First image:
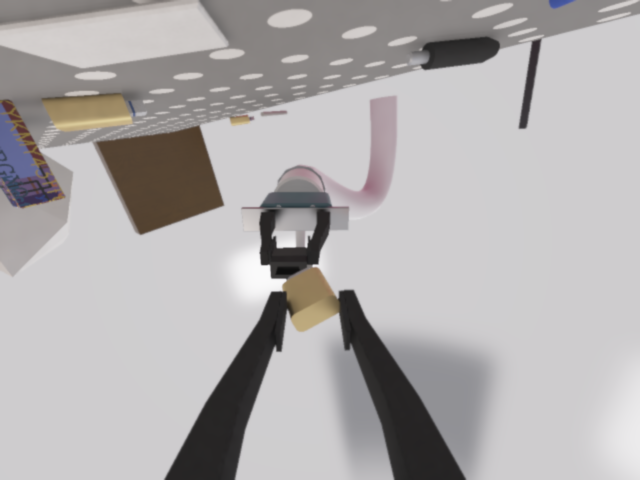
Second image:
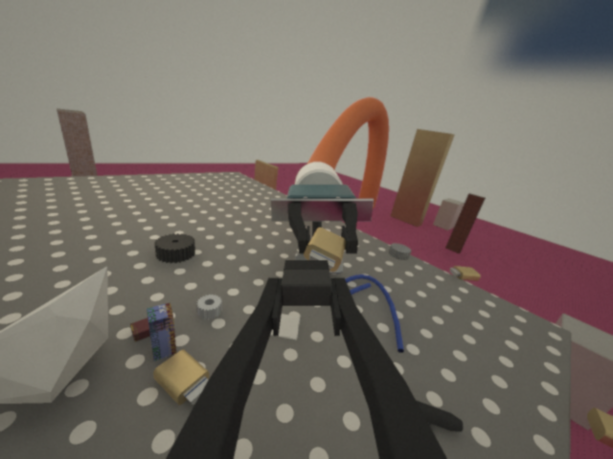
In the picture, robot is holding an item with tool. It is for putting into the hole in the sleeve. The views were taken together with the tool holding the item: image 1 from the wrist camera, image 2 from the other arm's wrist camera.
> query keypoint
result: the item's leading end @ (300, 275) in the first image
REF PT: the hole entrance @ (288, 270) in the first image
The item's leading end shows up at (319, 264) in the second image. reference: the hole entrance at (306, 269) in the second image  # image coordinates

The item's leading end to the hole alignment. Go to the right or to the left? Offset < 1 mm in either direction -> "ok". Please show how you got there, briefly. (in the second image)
Tip at (319, 264), hole at (306, 269)
Gap along the axis ≈ 12.9 mm
Pushed straight in, it lands at (320, 275)
Its miss has a component of 14.0 px to the right
Scale that way ≈ 1.73 px/mm
Offset = 14.0 / 1.73 = 8.1 mm
Answer: left
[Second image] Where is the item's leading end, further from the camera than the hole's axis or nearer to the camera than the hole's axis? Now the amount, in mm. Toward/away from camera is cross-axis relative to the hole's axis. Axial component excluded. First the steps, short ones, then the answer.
Tip at (319, 264), hole at (306, 269)
Gap along the axis ≈ 12.9 mm
Pushed straight in, it lands at (320, 275)
Its miss has a component of 6.4 px further from the camera
Scale that way ≈ 1.47 px/mm
Offset = 6.4 / 1.47 = 4.4 mm
Answer: 4.4 mm further
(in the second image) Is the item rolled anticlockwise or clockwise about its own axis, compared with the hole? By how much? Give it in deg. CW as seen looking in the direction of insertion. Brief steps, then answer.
Across its tip, its midline runs from (308, 258) to (330, 270)
Matched to the hole, that would run from (307, 262) to (332, 266)
So it's rolled about 23° anticlockwise
Answer: 23° anticlockwise
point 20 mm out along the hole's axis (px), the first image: (285, 287)
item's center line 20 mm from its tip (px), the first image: (308, 293)
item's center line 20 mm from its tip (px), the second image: (325, 250)
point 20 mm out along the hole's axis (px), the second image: (306, 253)
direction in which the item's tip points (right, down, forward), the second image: [-0.25, 0.38, -0.89]
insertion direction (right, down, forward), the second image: [0.00, 0.39, -0.92]
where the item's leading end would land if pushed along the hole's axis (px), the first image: (300, 265)
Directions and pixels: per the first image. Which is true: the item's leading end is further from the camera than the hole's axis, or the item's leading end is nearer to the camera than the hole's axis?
nearer
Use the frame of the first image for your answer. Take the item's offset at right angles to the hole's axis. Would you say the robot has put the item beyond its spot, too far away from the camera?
No
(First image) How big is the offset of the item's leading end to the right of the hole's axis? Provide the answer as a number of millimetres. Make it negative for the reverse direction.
7.7
